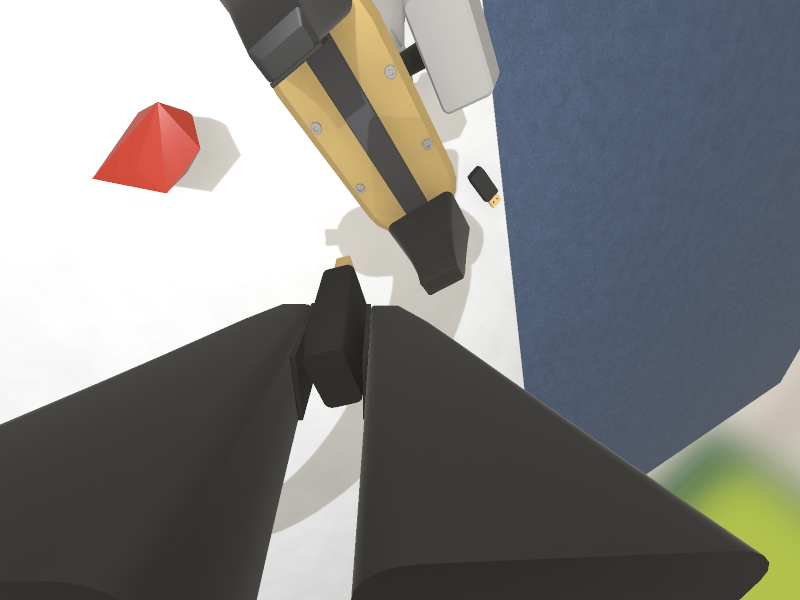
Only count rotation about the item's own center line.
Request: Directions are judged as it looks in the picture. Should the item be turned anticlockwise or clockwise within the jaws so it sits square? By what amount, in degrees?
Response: Clockwise, 16 deg
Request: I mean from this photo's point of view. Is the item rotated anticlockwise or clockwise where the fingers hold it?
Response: Anticlockwise
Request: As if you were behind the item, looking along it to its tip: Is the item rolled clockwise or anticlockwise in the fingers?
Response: Anticlockwise
